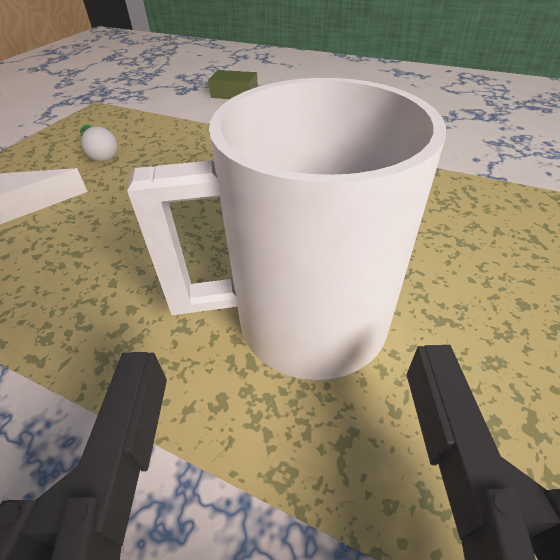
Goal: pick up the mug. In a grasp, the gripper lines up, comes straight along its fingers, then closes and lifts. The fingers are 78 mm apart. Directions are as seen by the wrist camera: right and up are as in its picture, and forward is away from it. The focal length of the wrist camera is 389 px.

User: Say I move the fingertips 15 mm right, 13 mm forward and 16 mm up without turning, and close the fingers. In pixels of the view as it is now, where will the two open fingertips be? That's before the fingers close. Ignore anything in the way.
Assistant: [216, 311] and [442, 306]

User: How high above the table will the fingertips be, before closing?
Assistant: 43 mm

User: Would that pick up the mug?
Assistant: No.

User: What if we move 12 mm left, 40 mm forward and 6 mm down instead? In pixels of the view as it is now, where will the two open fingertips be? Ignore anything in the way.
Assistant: [163, 360] and [350, 355]

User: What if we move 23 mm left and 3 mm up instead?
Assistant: [88, 357] and [338, 351]

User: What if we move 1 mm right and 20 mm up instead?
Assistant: [164, 300] and [413, 294]

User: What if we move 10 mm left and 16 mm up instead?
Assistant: [130, 314] and [379, 307]

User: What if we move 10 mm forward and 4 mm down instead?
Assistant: [170, 371] and [401, 365]

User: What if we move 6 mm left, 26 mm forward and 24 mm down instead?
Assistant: [166, 414] and [372, 409]

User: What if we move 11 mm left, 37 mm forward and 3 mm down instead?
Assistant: [161, 352] and [353, 348]
